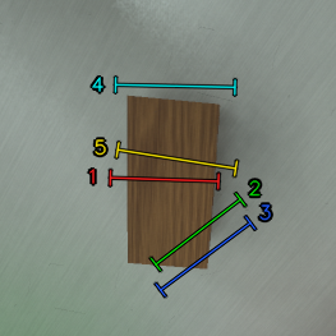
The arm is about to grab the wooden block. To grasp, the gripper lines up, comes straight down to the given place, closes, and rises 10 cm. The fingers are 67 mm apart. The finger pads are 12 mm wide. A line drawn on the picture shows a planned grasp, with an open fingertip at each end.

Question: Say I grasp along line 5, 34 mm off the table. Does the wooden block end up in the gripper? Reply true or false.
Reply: true
